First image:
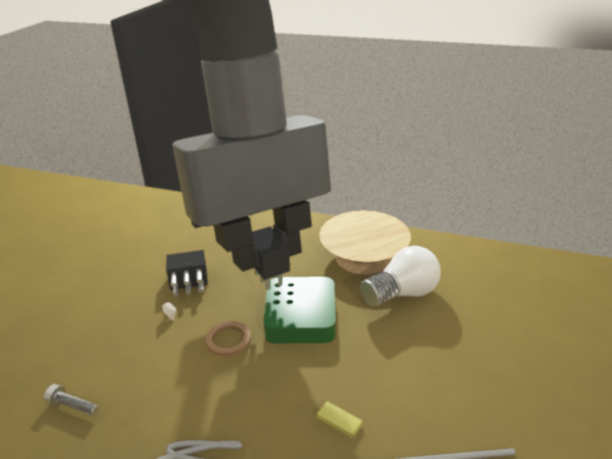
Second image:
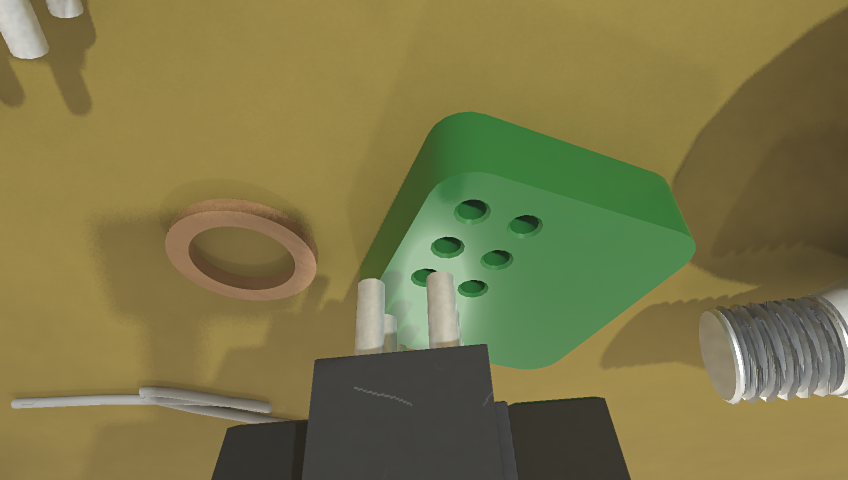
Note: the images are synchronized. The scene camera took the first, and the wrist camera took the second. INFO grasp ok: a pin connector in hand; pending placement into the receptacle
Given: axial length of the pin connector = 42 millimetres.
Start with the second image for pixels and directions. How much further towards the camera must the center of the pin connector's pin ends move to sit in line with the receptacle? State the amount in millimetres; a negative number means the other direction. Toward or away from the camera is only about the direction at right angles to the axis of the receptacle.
-4.2
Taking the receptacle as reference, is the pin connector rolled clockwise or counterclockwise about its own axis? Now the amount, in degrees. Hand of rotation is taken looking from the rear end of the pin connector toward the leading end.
30° counterclockwise
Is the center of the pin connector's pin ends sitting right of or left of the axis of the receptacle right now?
left
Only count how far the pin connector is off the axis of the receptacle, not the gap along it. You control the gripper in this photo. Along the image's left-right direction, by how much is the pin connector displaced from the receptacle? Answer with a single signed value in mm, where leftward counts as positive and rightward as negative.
+12.1 mm
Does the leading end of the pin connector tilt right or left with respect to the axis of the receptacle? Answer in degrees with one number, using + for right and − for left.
-2
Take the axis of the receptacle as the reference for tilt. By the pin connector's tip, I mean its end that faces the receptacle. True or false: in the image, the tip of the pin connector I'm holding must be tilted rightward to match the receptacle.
True
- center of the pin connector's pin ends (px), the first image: (268, 278)
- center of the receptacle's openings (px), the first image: (283, 293)
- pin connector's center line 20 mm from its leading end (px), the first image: (267, 260)
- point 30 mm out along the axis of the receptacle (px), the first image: (282, 267)
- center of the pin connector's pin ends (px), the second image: (415, 317)
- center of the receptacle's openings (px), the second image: (472, 254)
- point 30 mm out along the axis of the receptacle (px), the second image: (483, 383)
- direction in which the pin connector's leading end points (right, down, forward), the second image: [-0.03, -0.78, 0.62]
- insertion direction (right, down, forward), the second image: [0.00, -0.77, 0.64]
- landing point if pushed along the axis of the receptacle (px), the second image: (416, 244)
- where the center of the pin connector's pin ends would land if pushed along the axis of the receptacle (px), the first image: (269, 294)
